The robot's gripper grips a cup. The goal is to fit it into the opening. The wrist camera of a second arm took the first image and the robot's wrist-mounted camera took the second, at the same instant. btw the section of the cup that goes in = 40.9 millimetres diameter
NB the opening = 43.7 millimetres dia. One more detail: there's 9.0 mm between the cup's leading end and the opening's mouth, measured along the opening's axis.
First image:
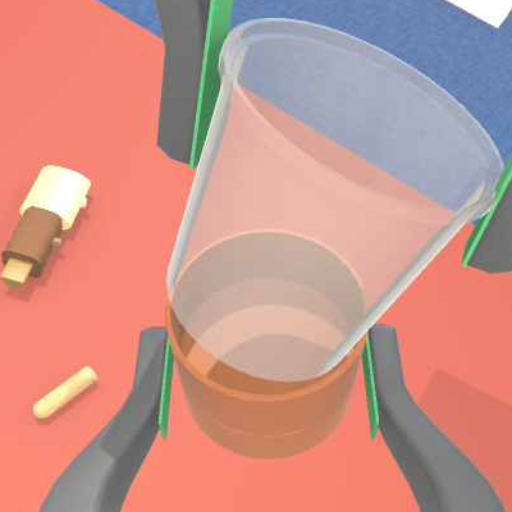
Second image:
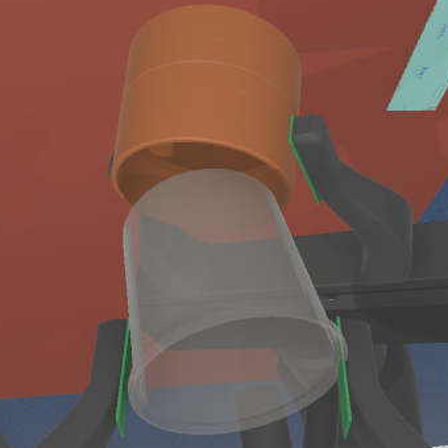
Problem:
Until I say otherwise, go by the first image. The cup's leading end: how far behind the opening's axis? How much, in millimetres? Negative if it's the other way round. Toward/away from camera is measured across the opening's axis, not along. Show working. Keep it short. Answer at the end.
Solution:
The first image: leading end at (261, 301), opening at (266, 307)
The second image: leading end at (202, 231), opening at (202, 191)
Let g be the gap along the axis, d the offset away from the first image's camera, and s the offset to the right in the first image
s ≈ -1.1 mm
In the first image it looks 1.3 mm out along the axis: 0.55 g + 0.83 d + 0.01 s = 1.3
In the second image it looks 10.0 mm out along the axis: 0.88 g - 0.42 d - 0.23 s = 10.0
Solving: g = 9.0 mm, d = -4.4 mm
Answer: -4.4

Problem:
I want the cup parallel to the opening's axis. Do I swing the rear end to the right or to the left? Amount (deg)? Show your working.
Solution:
Leading end at (261, 301)
30 mm back along its center line: (325, 187)
If it were straight, that would be at (259, 199)
The difference has a component of 67.5 px to the right
At about 5.88 px/mm, that's 67.5 / 5.88 = 11.5 mm
Its rear end leans asin(11.5 / 30) = 23° that way, so its leading end points to the left
Answer: 23° left

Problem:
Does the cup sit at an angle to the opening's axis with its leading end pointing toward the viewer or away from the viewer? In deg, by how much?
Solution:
11° toward
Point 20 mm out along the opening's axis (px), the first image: (266, 250)
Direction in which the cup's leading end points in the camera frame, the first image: [-0.35, 0.59, 0.73]
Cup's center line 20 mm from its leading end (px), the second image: (217, 291)
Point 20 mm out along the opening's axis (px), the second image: (194, 264)
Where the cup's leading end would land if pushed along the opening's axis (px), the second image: (205, 200)
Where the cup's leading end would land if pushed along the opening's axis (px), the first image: (262, 323)

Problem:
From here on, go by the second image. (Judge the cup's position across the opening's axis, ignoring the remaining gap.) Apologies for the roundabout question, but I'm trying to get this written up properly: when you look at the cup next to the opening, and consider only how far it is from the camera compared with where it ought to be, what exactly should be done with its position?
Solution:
Move it closer to the camera

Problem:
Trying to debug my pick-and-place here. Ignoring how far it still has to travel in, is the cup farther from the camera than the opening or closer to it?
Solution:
Farther
